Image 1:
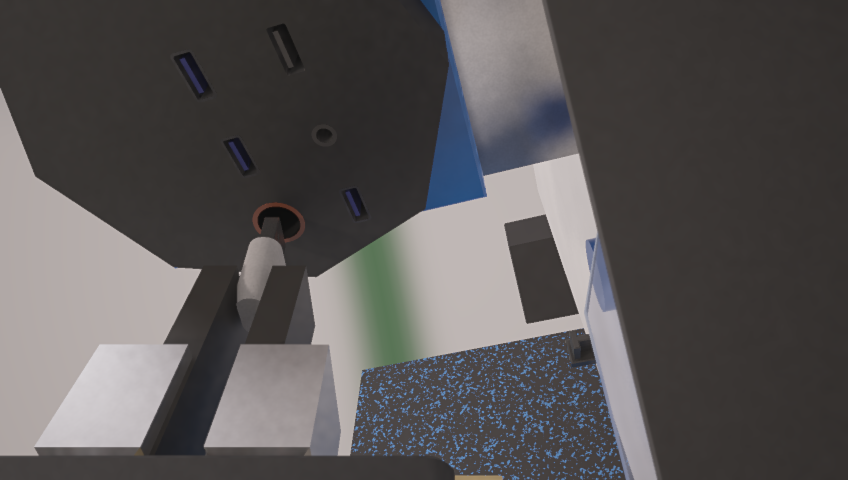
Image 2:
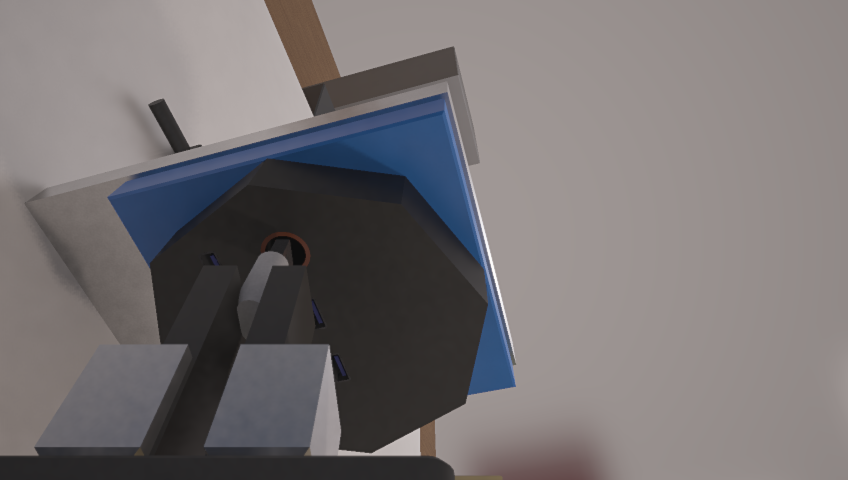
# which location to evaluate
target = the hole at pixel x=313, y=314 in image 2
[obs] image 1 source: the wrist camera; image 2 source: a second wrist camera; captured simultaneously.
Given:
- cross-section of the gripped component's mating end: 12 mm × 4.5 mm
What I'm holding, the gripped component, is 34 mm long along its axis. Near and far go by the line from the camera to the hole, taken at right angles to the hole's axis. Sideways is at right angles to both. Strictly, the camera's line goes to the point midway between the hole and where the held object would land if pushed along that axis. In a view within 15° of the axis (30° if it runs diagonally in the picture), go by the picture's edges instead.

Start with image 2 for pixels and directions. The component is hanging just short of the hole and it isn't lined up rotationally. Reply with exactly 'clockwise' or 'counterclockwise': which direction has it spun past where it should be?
clockwise
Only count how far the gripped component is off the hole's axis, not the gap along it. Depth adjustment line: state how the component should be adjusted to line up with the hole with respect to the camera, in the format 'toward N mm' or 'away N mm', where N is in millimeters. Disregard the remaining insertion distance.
away 21.1 mm
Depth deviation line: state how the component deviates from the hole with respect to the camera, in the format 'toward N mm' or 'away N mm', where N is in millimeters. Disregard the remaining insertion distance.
toward 21.1 mm
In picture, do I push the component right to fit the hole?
Yes
